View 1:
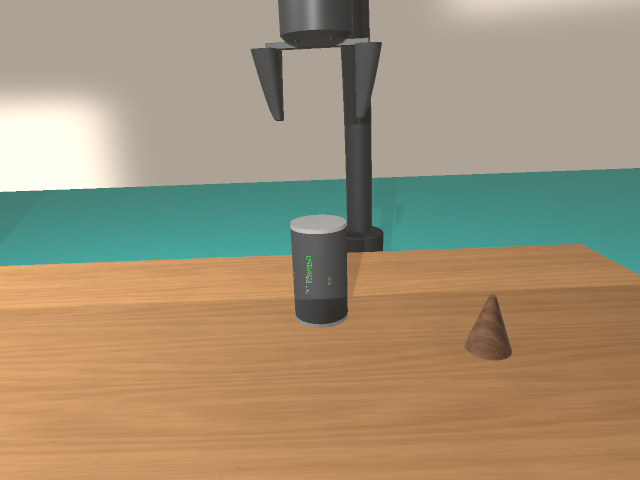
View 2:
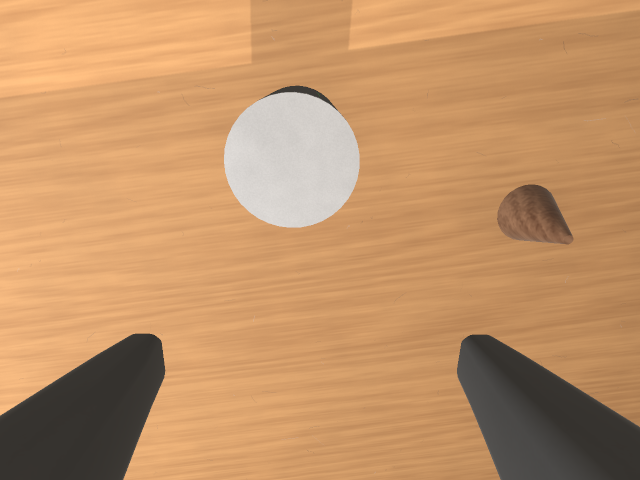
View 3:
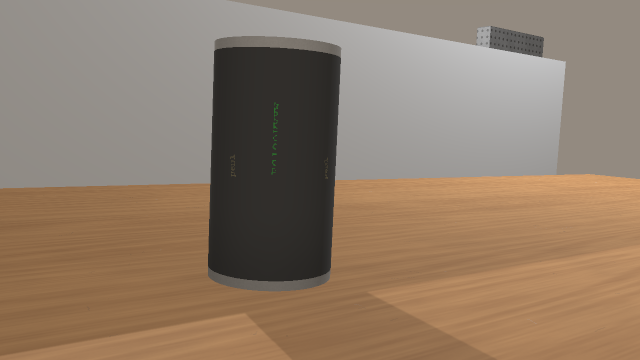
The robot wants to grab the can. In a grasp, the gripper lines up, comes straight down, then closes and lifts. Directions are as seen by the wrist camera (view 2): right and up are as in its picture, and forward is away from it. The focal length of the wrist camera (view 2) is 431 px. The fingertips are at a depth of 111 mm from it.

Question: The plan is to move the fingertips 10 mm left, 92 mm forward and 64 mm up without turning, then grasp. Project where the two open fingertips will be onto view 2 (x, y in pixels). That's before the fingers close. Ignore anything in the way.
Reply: (212, 166) and (374, 168)

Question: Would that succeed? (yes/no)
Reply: no
